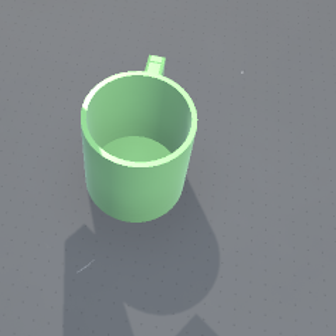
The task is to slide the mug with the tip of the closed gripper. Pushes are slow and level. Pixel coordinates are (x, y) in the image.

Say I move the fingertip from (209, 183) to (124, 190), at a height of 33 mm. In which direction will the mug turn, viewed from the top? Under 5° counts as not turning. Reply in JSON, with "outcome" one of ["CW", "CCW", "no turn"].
{"outcome": "CW"}
